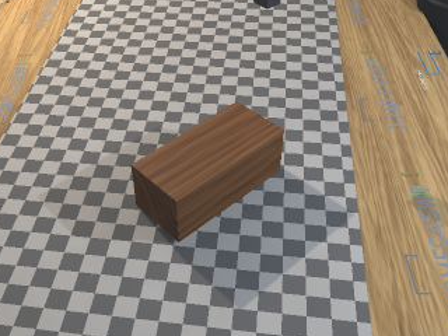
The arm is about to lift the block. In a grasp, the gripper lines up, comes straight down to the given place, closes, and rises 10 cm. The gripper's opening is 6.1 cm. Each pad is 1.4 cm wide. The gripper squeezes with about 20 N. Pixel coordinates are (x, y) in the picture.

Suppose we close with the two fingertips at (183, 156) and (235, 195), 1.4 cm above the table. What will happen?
It's held firmly, and lifts cleanly.
